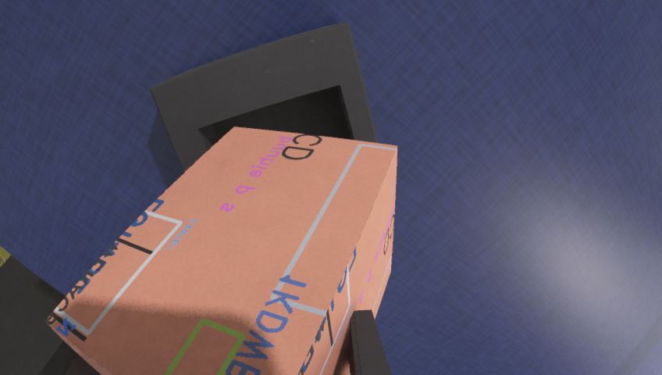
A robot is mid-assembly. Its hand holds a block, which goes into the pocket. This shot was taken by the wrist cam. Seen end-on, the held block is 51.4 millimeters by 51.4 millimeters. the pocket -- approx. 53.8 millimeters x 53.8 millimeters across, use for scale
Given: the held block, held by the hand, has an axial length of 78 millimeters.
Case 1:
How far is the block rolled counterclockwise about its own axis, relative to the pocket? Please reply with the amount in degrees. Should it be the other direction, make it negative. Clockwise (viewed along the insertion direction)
-12
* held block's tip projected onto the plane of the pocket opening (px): (313, 176)

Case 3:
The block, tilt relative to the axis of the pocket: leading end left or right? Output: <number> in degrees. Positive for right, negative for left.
25

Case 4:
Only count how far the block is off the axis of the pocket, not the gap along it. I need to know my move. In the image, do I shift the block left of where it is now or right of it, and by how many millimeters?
Left of it, 9.3 mm

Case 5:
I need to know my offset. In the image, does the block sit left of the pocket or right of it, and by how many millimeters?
Right of it, 9.3 mm
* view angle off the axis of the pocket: 23°

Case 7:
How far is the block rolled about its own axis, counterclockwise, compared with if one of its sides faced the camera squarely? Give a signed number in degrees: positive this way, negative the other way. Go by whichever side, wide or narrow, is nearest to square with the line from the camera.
28

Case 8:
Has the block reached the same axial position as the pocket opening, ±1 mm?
no
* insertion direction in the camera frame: [-0.09, -0.43, 0.90]
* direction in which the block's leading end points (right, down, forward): [0.35, -0.59, 0.73]

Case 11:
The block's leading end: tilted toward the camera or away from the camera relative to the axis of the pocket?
toward
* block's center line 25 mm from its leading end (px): (283, 258)
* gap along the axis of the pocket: 22.0 mm
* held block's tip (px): (316, 203)

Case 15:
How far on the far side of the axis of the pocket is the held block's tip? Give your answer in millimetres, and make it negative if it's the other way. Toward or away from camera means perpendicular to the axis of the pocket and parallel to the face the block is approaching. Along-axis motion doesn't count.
1.8

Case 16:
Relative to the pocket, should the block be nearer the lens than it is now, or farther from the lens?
Nearer
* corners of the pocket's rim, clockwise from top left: (197, 128), (340, 84), (372, 213), (248, 246)
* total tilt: 29°
